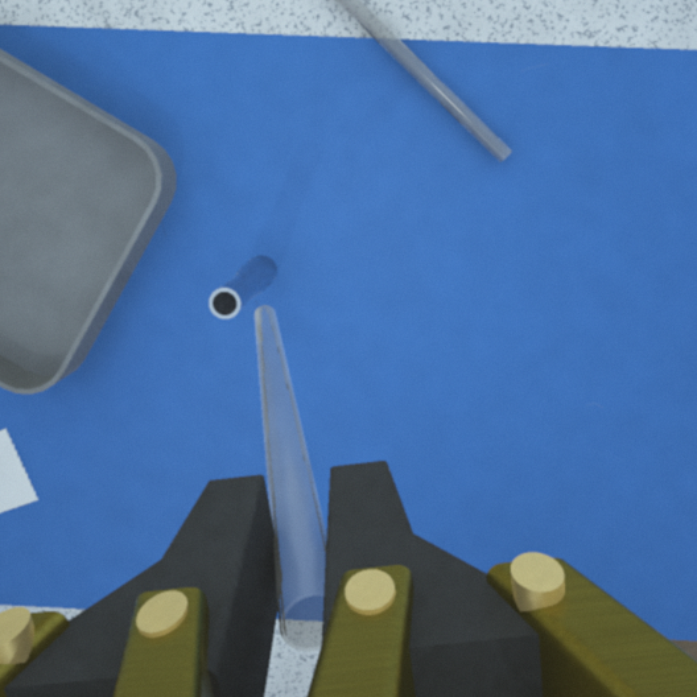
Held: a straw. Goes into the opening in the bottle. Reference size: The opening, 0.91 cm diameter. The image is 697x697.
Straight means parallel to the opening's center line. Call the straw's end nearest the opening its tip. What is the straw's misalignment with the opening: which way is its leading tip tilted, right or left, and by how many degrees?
Left, 12 degrees
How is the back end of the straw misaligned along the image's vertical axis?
Tilted down
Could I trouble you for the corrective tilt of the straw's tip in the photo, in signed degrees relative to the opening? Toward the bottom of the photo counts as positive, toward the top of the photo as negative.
+2°
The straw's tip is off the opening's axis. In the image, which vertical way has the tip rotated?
Up
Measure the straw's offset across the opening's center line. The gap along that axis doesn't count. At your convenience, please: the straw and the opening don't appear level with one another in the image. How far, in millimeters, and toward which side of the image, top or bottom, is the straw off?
Toward the bottom, 3.0 mm
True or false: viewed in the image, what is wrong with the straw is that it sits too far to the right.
True
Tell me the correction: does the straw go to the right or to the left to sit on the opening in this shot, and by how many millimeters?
To the left, 15.9 millimeters
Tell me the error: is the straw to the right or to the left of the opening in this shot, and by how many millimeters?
To the right, 15.9 millimeters
